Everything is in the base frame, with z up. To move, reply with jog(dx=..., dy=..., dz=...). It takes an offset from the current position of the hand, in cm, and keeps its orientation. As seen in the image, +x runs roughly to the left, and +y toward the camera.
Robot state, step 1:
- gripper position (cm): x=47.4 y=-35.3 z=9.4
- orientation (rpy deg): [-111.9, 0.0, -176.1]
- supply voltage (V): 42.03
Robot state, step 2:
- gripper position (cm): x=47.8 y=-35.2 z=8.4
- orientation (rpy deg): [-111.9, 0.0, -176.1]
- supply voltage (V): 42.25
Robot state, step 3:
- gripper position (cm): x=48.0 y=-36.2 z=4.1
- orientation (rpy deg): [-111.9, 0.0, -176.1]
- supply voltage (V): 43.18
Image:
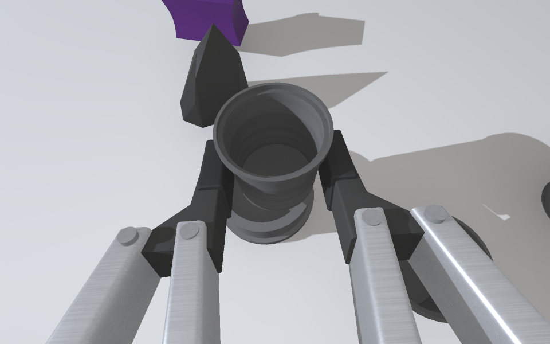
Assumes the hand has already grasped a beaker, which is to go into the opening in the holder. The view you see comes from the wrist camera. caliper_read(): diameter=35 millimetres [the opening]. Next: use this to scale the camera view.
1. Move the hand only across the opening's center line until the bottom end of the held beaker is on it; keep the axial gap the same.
jog(dx=0.6, dy=-0.1, dz=0.0)
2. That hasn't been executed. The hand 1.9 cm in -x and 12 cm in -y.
jog(dx=-1.9, dy=-12.0, dz=0.0)
